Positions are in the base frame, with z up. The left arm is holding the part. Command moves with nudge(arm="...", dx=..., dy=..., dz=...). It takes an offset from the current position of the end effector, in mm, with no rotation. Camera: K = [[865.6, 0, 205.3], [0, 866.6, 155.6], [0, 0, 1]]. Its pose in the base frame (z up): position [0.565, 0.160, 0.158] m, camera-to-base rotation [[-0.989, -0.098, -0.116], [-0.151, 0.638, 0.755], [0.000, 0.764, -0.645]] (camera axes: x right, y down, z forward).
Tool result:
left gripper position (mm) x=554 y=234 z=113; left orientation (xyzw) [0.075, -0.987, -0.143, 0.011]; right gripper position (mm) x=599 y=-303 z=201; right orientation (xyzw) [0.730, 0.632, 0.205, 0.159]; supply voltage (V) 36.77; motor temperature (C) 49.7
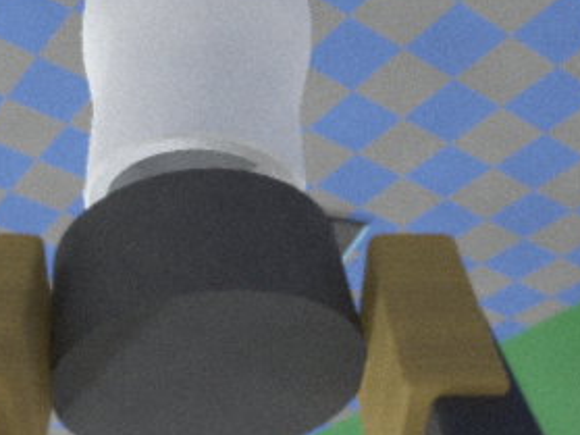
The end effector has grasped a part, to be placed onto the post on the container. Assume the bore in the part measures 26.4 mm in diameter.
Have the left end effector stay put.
nudge(arm="left", dx=0, dy=0, dz=0)
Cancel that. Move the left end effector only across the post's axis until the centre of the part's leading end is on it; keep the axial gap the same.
nudge(arm="left", dx=0, dy=2, dz=0)
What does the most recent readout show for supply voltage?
36.77 V
